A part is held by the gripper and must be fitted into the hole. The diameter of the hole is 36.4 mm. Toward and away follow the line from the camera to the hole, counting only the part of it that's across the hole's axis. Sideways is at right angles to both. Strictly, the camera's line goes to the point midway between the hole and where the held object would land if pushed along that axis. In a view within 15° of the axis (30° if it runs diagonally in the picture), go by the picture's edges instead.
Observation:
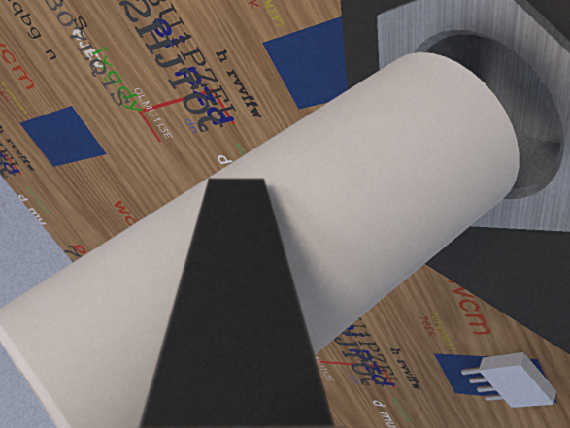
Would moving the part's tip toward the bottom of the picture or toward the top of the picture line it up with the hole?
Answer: Down
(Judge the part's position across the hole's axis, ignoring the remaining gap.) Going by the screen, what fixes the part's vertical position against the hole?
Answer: Bring it lower
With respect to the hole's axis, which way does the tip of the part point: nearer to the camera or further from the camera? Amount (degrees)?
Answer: 0.2° further
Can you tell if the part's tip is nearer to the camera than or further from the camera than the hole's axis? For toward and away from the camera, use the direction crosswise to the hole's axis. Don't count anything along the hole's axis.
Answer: Further
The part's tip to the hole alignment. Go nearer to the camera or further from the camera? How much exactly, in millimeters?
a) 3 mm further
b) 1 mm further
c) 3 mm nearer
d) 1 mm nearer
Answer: d
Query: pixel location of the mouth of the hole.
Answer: (476, 118)
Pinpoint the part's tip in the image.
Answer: (442, 133)
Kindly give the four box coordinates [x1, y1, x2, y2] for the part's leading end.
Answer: [378, 52, 519, 206]
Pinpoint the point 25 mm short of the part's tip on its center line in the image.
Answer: (358, 193)
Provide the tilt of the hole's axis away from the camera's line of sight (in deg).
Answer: 47.9
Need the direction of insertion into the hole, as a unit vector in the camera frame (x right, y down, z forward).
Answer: [0.76, -0.51, 0.40]
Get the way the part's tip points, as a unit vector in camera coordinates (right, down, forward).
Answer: [0.76, -0.51, 0.41]
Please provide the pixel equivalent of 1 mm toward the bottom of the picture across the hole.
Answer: 4.8
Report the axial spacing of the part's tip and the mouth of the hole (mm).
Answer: 9
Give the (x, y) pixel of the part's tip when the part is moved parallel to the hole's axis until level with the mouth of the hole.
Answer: (468, 114)
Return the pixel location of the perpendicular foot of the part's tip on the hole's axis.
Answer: (450, 137)
